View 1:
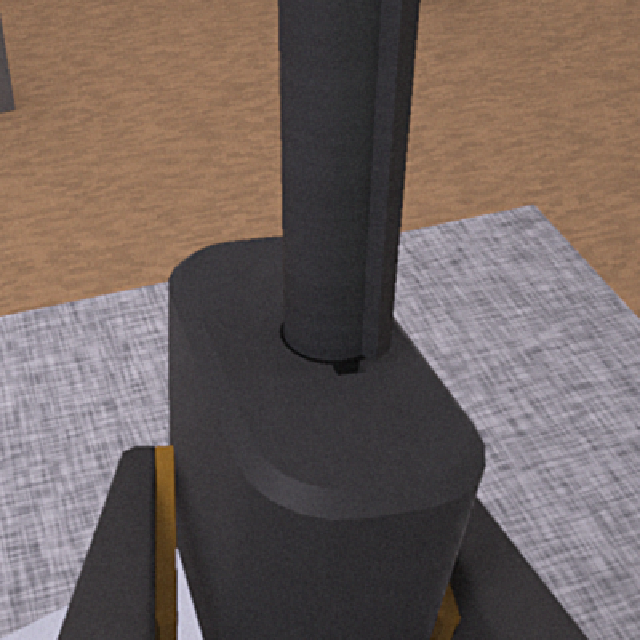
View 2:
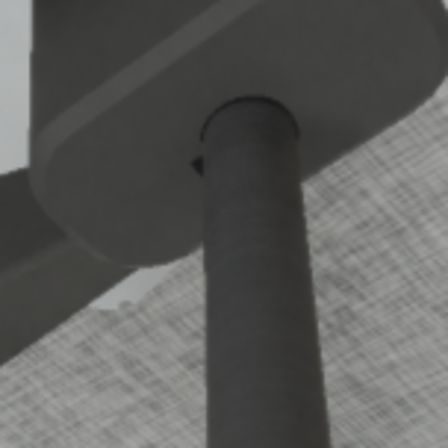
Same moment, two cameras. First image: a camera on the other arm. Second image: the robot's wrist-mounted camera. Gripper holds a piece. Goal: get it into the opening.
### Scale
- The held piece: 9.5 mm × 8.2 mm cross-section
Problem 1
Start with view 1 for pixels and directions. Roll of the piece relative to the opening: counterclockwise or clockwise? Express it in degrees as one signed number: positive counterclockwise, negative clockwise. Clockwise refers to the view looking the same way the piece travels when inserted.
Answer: +32
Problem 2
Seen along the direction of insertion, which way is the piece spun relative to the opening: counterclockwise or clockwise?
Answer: It's spun counterclockwise.
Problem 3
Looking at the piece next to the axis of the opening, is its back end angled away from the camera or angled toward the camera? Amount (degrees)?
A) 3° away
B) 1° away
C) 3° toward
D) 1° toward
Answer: C
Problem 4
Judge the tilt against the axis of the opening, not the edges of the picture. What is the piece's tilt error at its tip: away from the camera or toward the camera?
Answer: The tip is off by 3° away from the camera.
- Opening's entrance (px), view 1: (328, 335)
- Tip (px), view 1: (331, 330)
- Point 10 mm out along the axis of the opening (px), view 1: (342, 235)
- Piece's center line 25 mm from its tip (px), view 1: (338, 44)
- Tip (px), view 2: (249, 143)
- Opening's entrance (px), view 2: (249, 138)
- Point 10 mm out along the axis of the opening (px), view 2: (260, 203)
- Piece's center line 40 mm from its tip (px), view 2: (267, 426)
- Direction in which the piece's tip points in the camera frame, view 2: [0.09, -0.60, 0.79]
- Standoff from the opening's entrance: 1 mm
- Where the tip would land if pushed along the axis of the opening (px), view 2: (248, 139)
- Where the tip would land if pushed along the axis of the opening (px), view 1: (330, 335)
